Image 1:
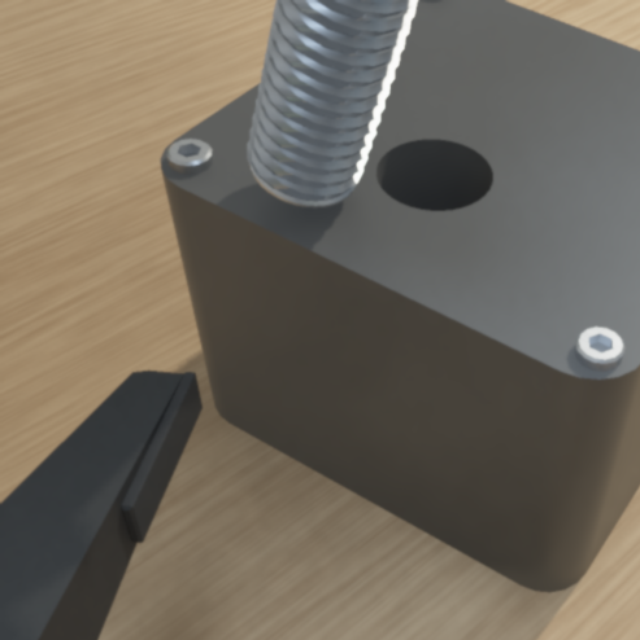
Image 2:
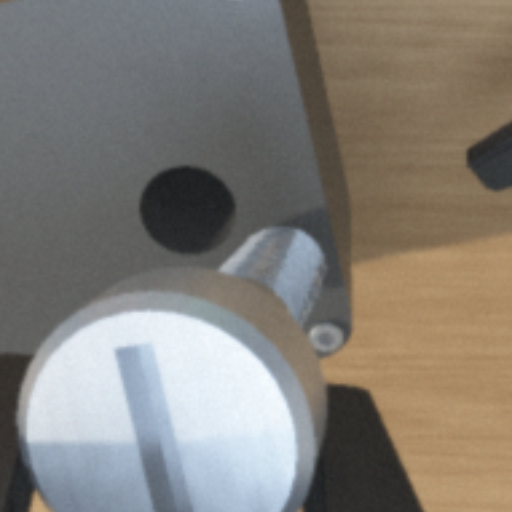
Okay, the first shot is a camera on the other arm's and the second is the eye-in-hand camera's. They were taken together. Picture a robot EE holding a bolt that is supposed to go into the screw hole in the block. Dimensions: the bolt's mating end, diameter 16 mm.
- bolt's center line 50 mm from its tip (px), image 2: (230, 341)
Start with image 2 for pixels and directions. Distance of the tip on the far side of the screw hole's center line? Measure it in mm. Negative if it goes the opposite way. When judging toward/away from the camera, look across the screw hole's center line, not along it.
5.5
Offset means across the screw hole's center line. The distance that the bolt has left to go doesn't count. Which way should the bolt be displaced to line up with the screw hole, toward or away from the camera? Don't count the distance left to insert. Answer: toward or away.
toward
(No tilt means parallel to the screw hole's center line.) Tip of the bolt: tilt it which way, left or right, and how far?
8° to the left
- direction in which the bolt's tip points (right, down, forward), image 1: [-0.35, 0.51, 0.78]
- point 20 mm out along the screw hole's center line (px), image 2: (172, 262)
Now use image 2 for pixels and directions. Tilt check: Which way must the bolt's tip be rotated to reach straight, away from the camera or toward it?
The tip must be rotated 15° toward the camera.
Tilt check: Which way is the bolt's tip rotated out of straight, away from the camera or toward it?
The tip is rotated 15° away from the camera.
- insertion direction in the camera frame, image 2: [0.13, -0.53, 0.84]
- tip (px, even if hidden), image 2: (282, 268)
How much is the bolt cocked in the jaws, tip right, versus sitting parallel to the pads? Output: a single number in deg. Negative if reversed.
12
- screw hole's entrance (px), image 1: (435, 173)
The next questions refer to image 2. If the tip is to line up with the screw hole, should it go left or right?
left
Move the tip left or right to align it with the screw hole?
left
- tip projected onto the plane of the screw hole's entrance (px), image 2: (283, 257)
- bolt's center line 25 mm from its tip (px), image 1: (340, 25)
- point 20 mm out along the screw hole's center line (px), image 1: (438, 52)
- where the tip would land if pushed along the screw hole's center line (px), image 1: (305, 191)
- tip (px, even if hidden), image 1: (303, 167)
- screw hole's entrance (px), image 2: (187, 211)
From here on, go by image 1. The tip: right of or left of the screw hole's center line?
left
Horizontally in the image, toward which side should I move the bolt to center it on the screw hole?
The right.
